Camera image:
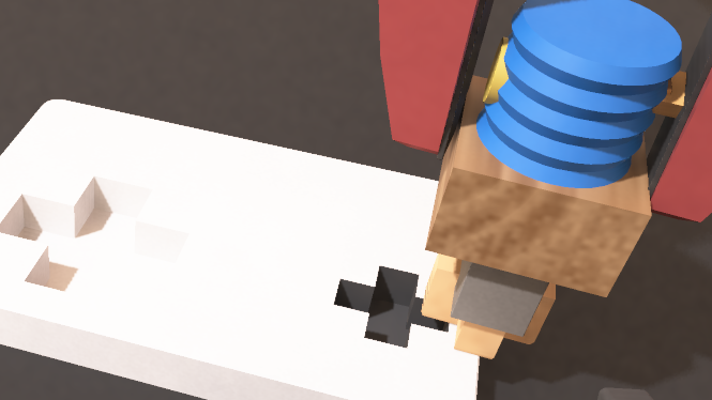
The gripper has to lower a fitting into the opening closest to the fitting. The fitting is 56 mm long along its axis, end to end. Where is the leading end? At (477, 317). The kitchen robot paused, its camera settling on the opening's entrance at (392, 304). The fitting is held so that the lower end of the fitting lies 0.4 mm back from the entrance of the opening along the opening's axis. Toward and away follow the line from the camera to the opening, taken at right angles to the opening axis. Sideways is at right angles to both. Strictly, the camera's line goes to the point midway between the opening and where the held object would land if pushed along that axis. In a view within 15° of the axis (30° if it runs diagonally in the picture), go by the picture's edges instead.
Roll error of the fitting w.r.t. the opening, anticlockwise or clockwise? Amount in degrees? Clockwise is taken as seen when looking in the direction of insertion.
1 degree clockwise

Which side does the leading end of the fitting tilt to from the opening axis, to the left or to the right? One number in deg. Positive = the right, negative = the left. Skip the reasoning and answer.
-1

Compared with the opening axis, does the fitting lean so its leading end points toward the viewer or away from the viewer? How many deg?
1 degree away

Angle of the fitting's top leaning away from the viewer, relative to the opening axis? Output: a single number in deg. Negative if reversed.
-1

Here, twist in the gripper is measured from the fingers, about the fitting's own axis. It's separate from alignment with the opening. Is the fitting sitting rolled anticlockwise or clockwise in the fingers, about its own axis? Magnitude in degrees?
7 degrees anticlockwise

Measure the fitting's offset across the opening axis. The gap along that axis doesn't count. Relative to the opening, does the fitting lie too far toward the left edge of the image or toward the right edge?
It lies too far toward the right edge.

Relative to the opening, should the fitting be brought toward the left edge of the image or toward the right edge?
It should be brought toward the left edge.

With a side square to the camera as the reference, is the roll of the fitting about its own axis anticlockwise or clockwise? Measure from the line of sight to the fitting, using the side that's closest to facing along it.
Anticlockwise

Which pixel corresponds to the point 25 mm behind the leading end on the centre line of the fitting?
(524, 207)

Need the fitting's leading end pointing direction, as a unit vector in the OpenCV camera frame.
[-0.08, 0.72, 0.68]

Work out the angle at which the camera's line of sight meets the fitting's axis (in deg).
49

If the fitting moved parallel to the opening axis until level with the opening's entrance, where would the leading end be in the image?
(476, 319)

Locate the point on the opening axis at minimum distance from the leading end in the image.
(393, 303)

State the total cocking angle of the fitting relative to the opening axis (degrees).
2
